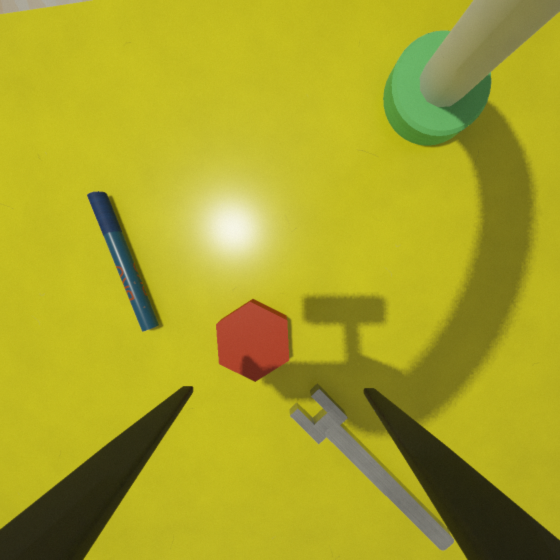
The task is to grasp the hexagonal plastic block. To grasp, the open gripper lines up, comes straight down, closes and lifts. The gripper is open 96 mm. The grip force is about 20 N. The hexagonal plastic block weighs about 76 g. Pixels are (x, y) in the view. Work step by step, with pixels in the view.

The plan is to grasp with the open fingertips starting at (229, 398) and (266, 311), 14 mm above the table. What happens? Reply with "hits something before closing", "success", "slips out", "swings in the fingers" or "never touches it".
Way in: a finger hits the hexagonal plastic block at (265, 309).
Answer: hits something before closing
